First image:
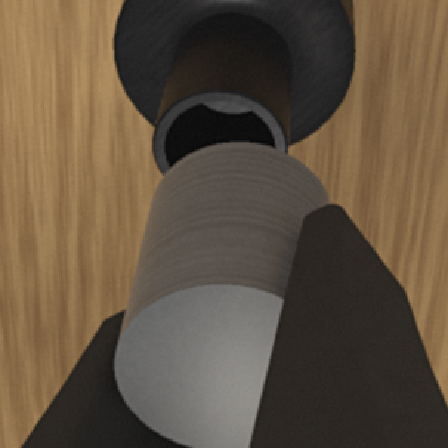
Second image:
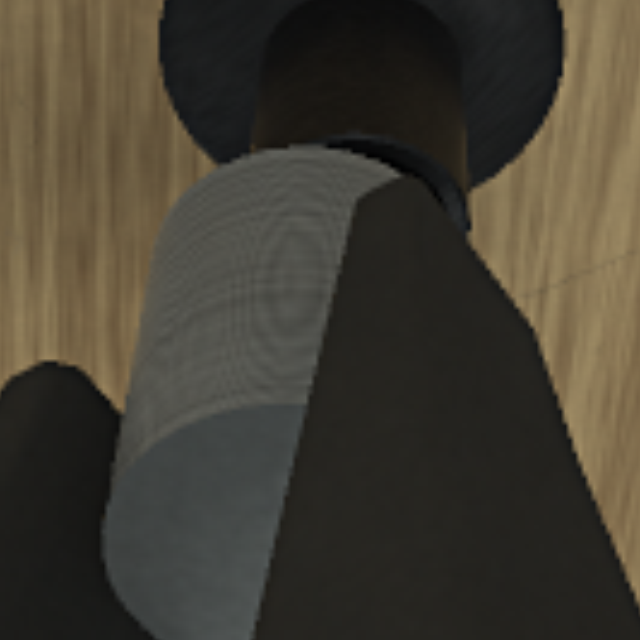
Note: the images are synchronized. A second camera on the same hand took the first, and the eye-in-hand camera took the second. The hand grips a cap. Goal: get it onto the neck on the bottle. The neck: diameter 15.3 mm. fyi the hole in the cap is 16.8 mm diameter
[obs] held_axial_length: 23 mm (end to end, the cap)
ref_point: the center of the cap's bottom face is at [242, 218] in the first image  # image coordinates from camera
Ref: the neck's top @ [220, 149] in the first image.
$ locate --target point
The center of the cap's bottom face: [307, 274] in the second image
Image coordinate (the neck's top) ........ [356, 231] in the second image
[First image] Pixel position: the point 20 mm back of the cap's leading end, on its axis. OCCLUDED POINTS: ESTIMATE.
[227, 350]

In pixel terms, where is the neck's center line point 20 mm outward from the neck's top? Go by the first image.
[202, 262]

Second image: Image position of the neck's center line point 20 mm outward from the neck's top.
[350, 442]

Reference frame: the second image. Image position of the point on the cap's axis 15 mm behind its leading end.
[296, 444]

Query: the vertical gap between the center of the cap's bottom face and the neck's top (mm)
9 mm

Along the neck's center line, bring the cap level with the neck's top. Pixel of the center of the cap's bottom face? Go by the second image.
[312, 192]

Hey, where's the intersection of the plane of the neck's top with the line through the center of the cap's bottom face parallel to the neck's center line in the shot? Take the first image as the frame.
[247, 173]

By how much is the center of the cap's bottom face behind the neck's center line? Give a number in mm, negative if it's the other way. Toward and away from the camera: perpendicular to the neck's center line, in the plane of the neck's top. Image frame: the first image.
3

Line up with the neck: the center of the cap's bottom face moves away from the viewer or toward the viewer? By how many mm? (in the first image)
toward, 3 mm

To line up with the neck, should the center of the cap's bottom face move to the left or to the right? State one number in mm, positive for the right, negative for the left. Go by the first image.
-3

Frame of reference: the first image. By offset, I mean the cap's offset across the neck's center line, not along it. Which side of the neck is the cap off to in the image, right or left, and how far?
Right, 3 mm

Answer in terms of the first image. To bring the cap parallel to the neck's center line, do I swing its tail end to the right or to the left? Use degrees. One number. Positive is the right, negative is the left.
0.0

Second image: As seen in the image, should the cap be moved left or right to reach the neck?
Right

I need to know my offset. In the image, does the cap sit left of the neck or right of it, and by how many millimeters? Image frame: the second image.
Left of it, 3 mm
